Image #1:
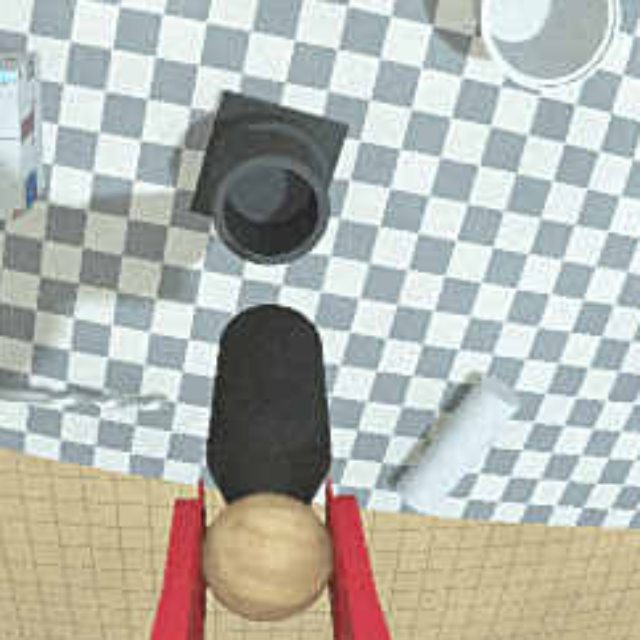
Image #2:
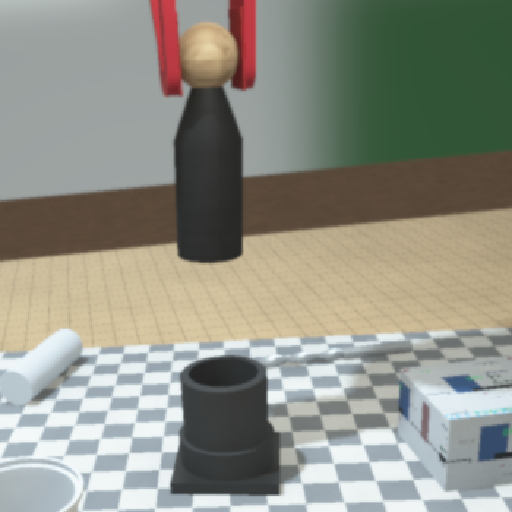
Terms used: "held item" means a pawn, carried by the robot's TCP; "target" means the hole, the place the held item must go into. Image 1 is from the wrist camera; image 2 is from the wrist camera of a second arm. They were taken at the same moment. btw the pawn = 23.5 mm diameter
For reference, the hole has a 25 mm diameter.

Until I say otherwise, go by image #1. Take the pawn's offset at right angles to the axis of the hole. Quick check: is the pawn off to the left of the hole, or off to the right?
It's off to the left.
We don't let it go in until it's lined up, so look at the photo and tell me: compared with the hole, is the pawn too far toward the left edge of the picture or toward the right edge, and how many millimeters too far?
Toward the left edge, 2.1 mm
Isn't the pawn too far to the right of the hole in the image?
No
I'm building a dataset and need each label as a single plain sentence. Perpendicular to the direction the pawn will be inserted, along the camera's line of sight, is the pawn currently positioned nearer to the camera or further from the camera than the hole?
It is positioned further from the camera.
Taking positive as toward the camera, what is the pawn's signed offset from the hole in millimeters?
-18.0 mm
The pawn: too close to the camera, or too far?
Too far
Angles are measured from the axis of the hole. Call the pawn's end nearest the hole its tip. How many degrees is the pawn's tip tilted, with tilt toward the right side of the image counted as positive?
2°
